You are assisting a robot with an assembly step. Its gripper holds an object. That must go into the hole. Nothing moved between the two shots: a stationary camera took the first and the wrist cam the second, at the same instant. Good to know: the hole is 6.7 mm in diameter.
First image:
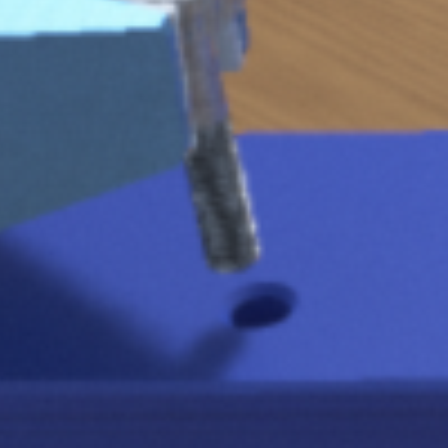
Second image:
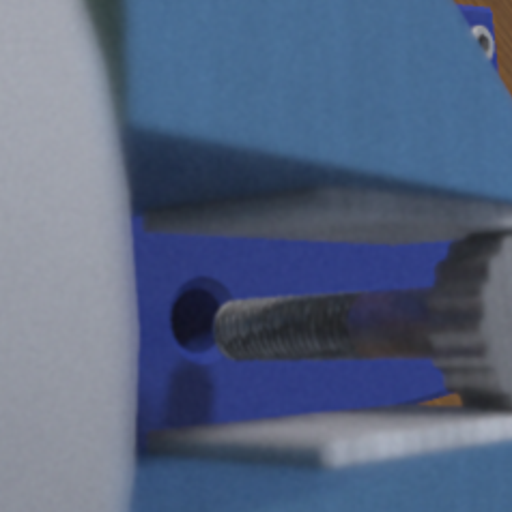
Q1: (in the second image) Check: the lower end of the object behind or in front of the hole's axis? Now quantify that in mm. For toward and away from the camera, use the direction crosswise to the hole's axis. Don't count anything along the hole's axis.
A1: In front, 1 mm

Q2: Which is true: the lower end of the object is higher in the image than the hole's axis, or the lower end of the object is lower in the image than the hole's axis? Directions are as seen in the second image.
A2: Lower

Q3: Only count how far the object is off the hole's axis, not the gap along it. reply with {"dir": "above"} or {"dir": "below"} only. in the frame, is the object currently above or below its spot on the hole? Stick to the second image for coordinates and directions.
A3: {"dir": "below"}

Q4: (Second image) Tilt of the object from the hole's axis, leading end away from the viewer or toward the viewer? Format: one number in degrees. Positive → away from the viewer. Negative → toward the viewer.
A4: 2.1

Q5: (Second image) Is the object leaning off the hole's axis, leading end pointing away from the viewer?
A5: Yes
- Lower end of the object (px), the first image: (233, 259)
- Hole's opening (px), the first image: (258, 305)
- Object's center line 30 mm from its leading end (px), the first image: (181, 22)
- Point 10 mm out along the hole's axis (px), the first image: (244, 229)
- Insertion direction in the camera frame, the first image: [0.11, 0.84, 0.53]
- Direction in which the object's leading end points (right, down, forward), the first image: [0.14, 0.84, 0.52]
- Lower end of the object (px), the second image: (236, 330)
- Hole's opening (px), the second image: (204, 320)
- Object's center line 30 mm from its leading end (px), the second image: (473, 321)
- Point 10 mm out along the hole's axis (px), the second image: (270, 317)
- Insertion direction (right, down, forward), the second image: [-0.75, 0.04, 0.65]
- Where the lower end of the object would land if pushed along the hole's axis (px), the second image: (192, 331)
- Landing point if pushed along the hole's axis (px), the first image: (242, 310)
